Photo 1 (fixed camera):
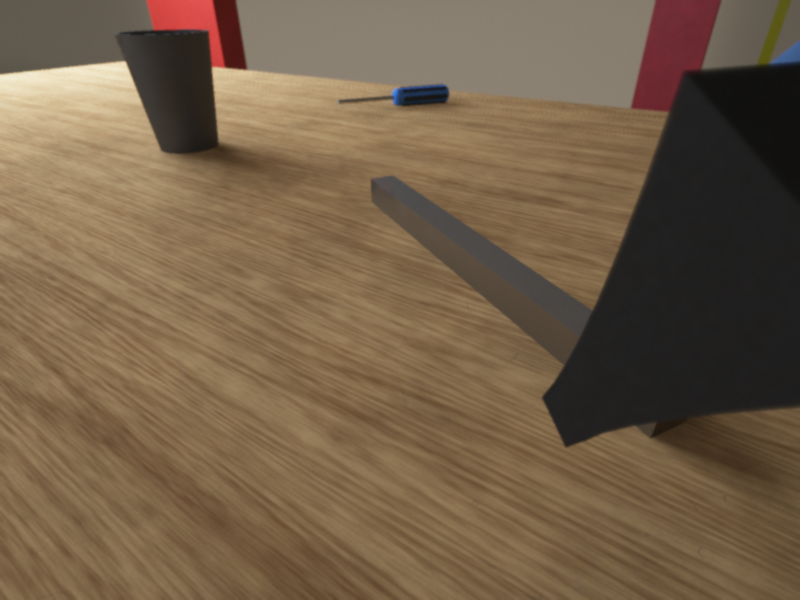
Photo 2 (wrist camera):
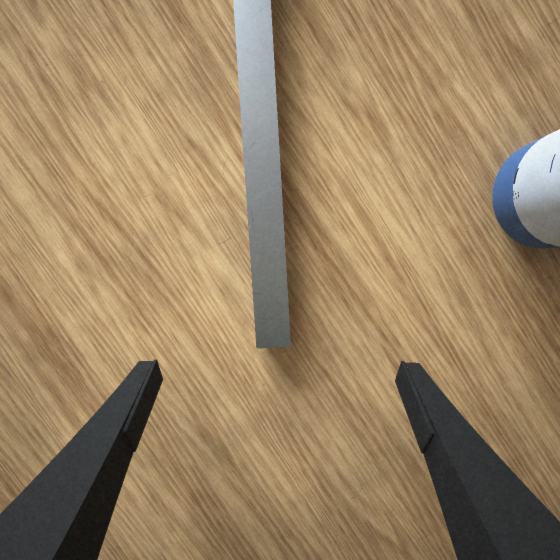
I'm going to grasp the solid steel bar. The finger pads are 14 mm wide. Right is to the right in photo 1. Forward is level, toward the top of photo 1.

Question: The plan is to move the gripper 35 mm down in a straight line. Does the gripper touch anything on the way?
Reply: Yes
